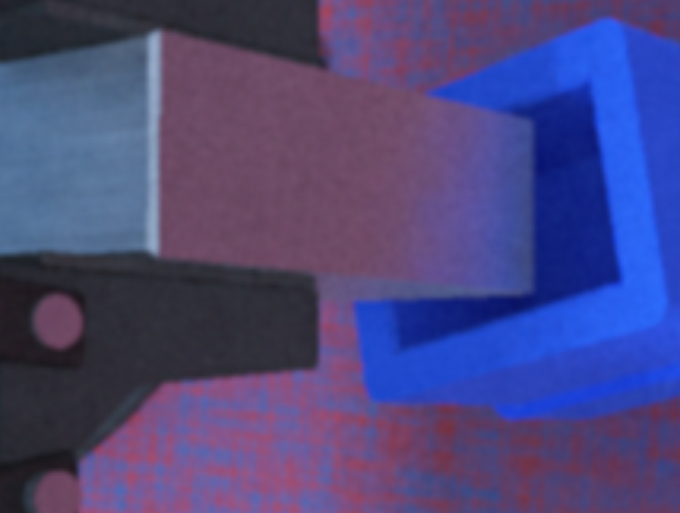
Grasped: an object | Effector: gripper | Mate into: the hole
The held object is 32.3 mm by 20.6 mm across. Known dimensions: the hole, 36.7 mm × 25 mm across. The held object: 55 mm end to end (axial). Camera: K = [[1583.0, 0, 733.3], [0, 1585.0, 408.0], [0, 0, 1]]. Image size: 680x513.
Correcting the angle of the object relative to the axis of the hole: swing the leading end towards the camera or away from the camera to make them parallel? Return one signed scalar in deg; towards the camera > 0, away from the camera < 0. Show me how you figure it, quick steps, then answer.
Leading end at (435, 215)
50 mm back along its center line: (87, 163)
If it were straight, that would be at (86, 156)
The difference has a component of 2.1 px towards the camera
At about 6.35 px/mm, that's 2.1 / 6.35 = 0.3 mm
Its tail end leans asin(0.3 / 50) = 0° that way
So: 0
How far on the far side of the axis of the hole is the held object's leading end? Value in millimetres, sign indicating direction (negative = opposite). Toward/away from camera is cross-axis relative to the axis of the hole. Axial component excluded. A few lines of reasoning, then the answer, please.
Leading end at (435, 215), hole at (487, 219)
Gap along the axis ≈ 3.9 mm
Pushed straight in, it lands at (456, 219)
Its miss has a component of 30.1 px away from the camera
Scale that way ≈ 5.96 px/mm
Offset = 30.1 / 5.96 = 5.1 mm
So: 5.1
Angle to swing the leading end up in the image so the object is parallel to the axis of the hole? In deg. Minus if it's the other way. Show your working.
Leading end at (435, 215)
50 mm back along its center line: (87, 163)
If it were straight, that would be at (86, 156)
The difference has a component of 6.9 px down in the image
At about 10.18 px/mm, that's 6.9 / 10.18 = 0.7 mm
Its tail end leans asin(0.7 / 50) = 1° that way, so its leading end points up in the image
So: -1
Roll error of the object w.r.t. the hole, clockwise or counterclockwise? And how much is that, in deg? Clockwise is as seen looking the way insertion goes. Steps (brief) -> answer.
Across its leading end, its midline runs from (435, 292) to (435, 138)
Matched to the hole, that would run from (447, 290) to (424, 141)
So it's rolled about 12° clockwise
So: 12° clockwise
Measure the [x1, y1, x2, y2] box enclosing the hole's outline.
[369, 80, 618, 348]
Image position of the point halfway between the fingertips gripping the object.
(243, 184)
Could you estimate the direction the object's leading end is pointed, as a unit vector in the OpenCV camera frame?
[0.53, 0.00, 0.85]
